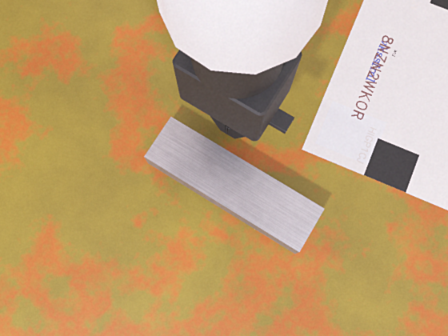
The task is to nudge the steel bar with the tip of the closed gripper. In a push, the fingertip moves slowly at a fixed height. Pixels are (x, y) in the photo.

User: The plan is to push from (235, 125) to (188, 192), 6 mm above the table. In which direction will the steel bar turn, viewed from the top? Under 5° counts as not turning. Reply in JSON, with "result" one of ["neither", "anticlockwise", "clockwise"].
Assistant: {"result": "anticlockwise"}
